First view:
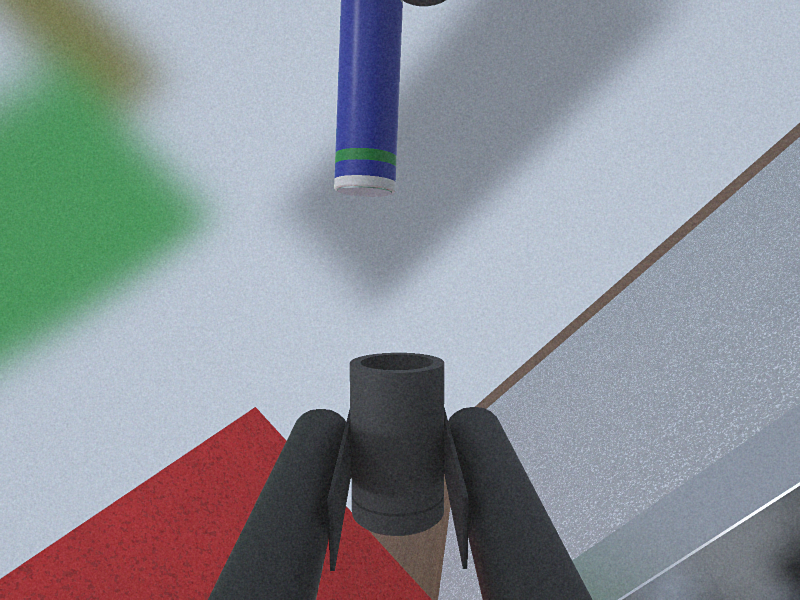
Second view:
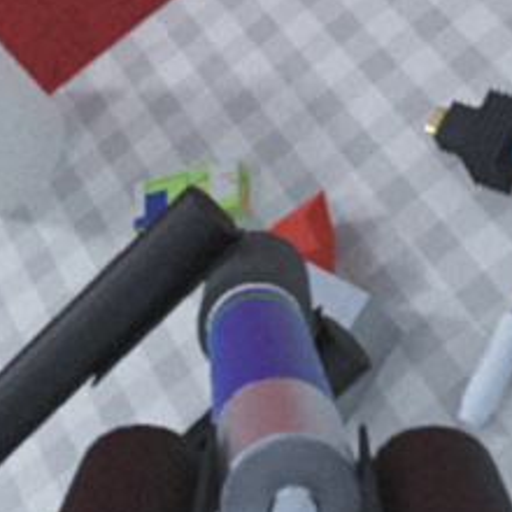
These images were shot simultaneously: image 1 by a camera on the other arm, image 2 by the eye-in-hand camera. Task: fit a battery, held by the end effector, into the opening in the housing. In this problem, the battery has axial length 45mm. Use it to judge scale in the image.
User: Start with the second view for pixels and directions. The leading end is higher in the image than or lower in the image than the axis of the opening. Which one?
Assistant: higher
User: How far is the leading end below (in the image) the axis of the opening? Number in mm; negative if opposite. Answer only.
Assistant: -8
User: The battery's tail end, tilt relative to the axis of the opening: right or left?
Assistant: right
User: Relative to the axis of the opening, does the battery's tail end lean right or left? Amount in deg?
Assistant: right, 4 degrees
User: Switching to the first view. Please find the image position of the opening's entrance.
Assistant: [396, 361]
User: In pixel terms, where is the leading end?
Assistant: [364, 192]
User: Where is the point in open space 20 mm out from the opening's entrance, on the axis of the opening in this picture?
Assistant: [396, 240]
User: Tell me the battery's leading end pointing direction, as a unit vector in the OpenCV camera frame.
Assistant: [-0.04, 1.00, 0.04]
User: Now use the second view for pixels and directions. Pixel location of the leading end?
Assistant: [256, 330]
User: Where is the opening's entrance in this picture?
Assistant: [256, 327]
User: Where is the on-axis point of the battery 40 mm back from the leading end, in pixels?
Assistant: [287, 482]
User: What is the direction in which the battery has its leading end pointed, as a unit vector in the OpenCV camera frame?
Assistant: [-0.08, -0.14, 0.99]
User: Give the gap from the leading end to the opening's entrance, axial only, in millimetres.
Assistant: 28 mm
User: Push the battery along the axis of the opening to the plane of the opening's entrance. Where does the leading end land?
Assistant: [258, 268]
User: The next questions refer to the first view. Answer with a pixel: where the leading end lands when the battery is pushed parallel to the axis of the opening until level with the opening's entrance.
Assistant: [366, 355]
